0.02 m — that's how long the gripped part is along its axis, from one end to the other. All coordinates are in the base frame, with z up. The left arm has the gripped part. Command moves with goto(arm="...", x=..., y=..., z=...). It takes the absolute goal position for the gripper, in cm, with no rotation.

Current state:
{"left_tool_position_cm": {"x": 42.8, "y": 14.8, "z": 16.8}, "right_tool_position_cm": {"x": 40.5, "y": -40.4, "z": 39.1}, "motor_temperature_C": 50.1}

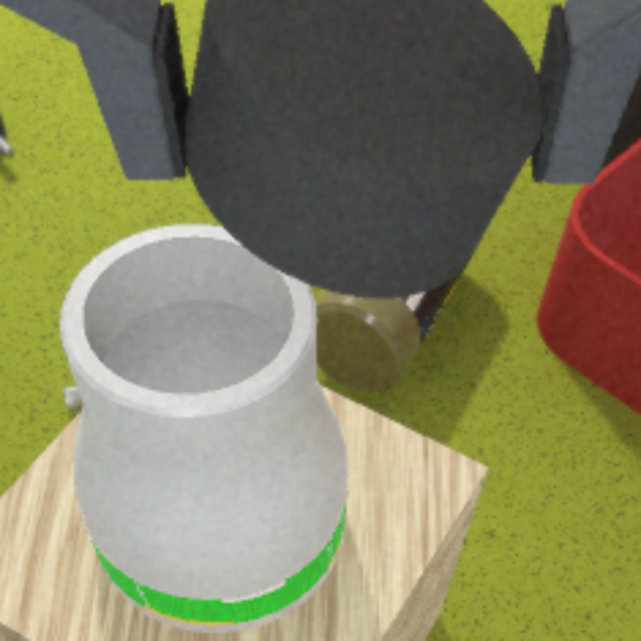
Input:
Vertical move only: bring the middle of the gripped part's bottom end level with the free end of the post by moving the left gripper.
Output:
goto(arm="left", x=42.8, y=14.8, z=14.9)

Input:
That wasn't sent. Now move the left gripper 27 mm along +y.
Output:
goto(arm="left", x=42.8, y=17.5, z=16.8)

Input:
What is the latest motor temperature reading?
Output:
50.1 C
